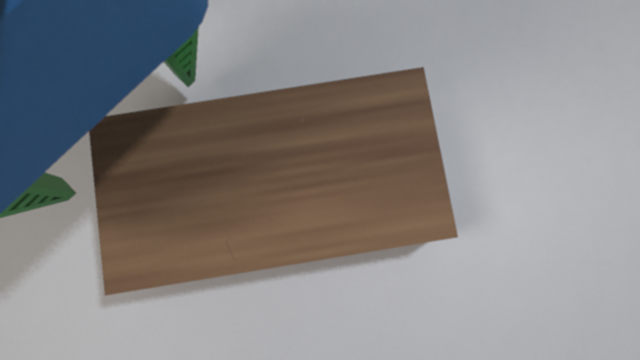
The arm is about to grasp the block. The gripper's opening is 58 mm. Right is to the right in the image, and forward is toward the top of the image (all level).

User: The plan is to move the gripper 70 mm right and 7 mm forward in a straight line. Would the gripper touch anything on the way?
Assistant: Yes
